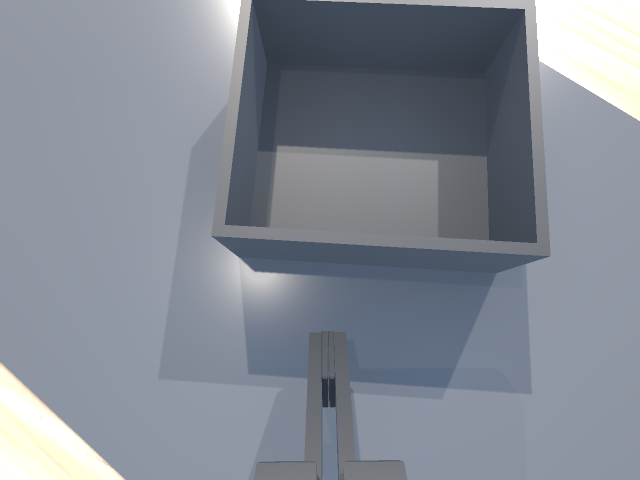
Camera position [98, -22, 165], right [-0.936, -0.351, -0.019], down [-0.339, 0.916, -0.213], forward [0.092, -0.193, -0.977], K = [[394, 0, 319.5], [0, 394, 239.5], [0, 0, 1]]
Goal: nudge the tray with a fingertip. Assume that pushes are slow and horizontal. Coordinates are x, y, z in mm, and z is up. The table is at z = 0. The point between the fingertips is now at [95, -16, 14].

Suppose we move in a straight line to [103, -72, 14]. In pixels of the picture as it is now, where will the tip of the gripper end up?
[358, 203]

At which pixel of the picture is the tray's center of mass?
[374, 144]

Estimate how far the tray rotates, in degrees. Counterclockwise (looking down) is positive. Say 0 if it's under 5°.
0
